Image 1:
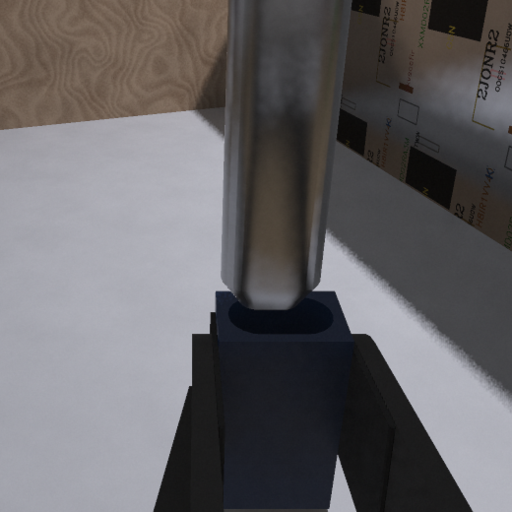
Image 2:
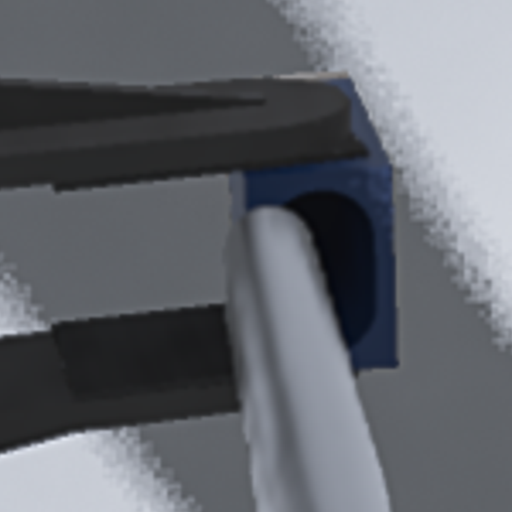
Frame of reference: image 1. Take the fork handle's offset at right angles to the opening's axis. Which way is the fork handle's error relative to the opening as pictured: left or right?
Left
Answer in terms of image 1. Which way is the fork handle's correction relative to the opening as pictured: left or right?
Right
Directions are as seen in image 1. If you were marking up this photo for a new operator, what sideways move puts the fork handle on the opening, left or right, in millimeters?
Right, 1.9 mm
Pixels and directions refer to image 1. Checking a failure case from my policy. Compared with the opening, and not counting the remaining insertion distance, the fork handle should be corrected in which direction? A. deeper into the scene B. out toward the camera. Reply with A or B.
A
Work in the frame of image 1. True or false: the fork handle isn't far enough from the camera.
True
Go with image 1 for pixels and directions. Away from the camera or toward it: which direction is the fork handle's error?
Toward the camera.
